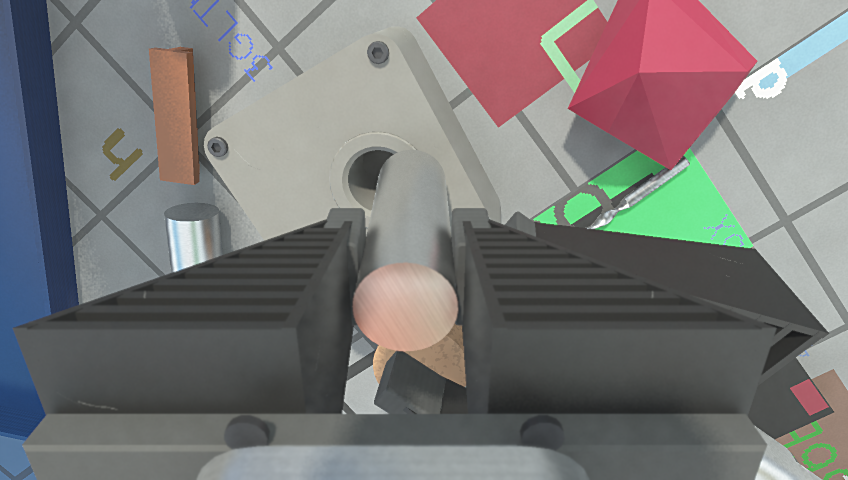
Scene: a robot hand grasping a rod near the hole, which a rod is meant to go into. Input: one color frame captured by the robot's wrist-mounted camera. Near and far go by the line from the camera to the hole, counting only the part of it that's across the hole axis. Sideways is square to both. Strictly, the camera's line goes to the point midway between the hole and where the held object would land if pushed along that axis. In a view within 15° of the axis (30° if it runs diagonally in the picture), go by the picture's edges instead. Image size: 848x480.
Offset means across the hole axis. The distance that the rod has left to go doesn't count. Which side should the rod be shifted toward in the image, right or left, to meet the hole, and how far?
Left, 8.3 mm

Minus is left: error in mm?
8.3 mm

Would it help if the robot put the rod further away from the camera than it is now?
Yes

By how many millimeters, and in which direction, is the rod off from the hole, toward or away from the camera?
7.7 mm toward the camera

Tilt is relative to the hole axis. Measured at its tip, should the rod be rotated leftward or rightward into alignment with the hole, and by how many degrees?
Rightward, 7°

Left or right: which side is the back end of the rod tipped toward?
Right

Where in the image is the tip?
(412, 182)

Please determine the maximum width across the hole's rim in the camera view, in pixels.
66 px

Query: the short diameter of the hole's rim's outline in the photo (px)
61 px

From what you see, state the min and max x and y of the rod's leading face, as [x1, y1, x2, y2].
[378, 149, 445, 212]

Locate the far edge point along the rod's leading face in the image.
(397, 209)

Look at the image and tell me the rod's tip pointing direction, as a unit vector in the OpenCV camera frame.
[0.00, -0.44, 0.90]

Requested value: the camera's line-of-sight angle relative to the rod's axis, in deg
21°

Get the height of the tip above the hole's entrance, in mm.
7.3 mm
